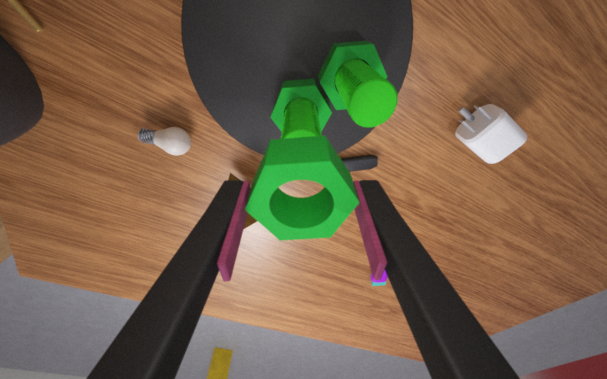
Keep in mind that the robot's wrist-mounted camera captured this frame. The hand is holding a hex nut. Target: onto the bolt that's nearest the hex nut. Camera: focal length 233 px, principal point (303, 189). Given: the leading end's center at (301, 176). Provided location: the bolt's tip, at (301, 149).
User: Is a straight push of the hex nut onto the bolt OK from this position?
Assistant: Yes. It's lined up and straight, so push it straight on.

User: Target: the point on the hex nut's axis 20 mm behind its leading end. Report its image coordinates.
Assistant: (301, 205)

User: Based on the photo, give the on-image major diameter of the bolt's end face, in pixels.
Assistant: 40 px

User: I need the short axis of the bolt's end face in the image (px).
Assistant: 36 px

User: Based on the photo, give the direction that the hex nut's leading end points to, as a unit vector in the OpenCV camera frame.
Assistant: [-0.01, -0.61, 0.79]

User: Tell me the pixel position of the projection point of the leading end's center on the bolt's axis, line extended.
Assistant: (302, 175)

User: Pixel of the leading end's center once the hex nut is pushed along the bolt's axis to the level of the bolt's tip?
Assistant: (301, 149)
